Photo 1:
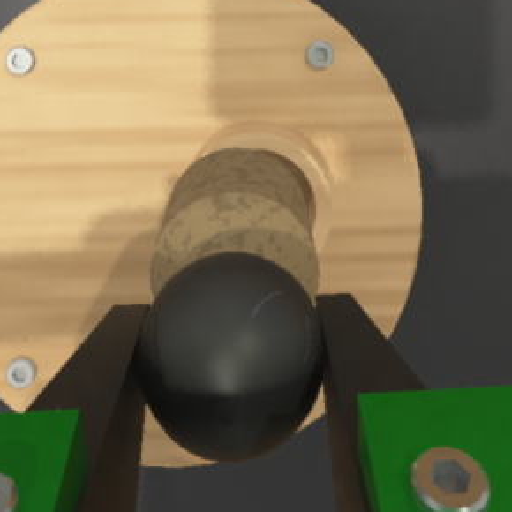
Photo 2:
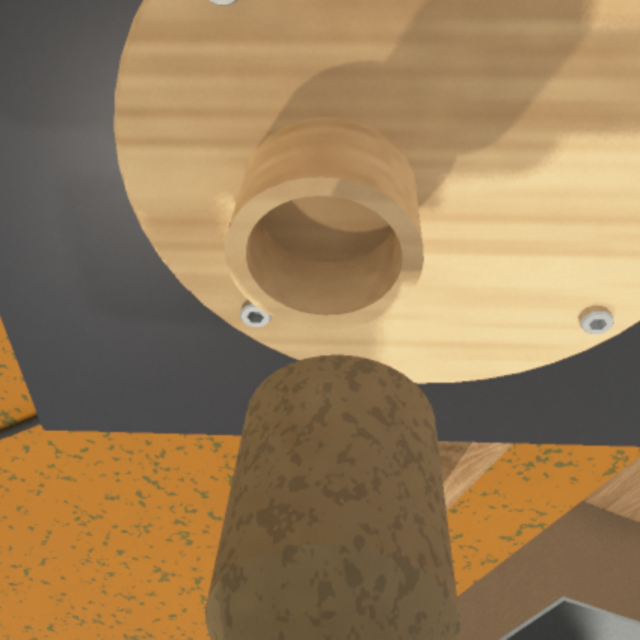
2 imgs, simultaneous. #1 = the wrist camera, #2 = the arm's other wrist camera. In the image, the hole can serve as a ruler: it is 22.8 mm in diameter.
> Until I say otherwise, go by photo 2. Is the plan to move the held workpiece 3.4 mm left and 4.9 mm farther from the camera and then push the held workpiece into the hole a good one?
No. That move goes the wrong way. Tilt the held workpiece's rear end 6° farther from the camera, pivoting on its leading end. Shift the held workpiece 3.4 mm left and 4.9 mm closer to the camera. Then slide it straight in.
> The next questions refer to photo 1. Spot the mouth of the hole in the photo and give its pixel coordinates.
(256, 209)
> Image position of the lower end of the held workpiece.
(237, 215)
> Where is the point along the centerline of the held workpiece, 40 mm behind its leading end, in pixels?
(231, 362)
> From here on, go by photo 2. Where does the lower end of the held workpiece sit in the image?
(340, 423)
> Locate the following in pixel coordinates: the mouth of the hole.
(323, 259)
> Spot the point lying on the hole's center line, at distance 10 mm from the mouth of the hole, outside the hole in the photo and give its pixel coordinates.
(319, 312)
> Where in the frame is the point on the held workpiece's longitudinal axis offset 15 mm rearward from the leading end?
(334, 559)
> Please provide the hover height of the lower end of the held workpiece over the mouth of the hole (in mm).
22.1 mm
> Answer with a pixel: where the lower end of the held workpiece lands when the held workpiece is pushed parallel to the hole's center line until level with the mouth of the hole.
(345, 285)
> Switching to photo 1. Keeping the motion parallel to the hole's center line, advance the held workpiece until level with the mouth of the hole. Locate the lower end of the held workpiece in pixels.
(239, 182)
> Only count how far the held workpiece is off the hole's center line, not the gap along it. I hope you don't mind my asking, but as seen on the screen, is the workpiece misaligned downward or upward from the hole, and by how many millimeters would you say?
Upward, 5.0 mm
